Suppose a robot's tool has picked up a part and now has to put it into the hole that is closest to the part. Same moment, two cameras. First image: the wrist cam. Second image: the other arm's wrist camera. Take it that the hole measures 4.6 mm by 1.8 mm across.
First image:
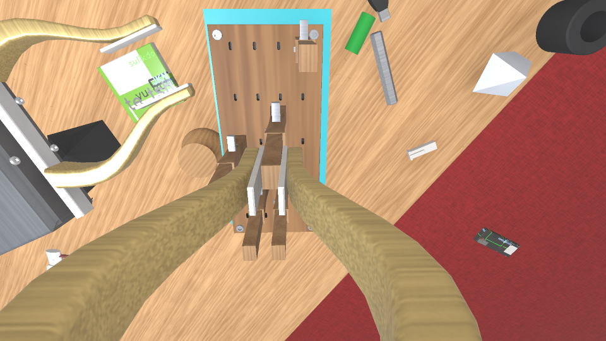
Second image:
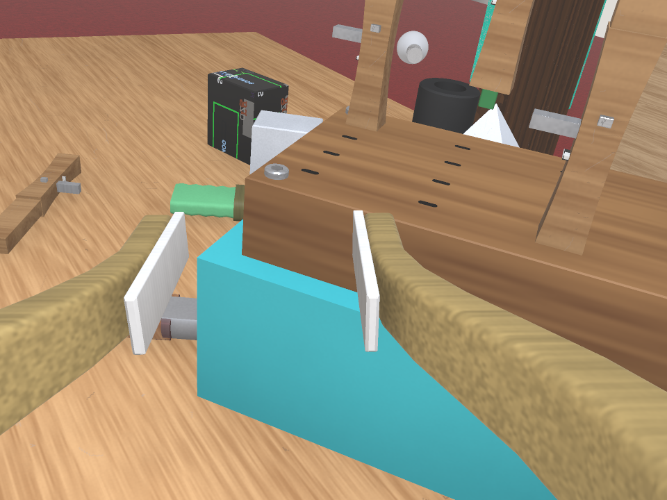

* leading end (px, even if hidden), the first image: [278, 111]
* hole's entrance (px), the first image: [280, 96]
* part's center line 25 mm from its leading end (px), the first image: [277, 125]
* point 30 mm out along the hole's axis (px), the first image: [278, 108]
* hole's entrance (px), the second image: [452, 163]
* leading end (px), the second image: [485, 107]
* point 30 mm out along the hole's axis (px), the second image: [479, 51]
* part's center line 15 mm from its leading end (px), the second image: [502, 47]
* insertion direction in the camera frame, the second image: [-0.11, 0.84, 0.53]
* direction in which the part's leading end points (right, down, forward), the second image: [-0.14, 0.84, 0.52]
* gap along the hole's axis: 1.7 cm
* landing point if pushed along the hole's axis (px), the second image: [469, 168]
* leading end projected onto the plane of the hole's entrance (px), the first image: [279, 104]

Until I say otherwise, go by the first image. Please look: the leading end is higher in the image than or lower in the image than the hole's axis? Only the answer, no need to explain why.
lower

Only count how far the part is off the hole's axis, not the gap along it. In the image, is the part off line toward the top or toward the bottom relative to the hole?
Toward the bottom

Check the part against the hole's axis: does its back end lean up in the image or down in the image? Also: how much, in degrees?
1° down

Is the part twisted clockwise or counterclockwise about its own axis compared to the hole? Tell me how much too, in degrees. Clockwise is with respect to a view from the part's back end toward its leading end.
Hard to tell from this view: somewhere between 29° clockwise and 8° counterclockwise. I'd look again from closer, or from another side.

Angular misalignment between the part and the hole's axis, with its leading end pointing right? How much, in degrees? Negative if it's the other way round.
-1

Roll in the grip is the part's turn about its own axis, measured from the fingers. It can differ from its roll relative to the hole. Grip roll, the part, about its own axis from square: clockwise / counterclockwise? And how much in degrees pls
Unclear from this view: somewhere between 22° clockwise and 15° counterclockwise. A closer look or another angle would help.

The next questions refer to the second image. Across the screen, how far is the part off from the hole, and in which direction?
5 mm to the right

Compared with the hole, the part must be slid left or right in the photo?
Left
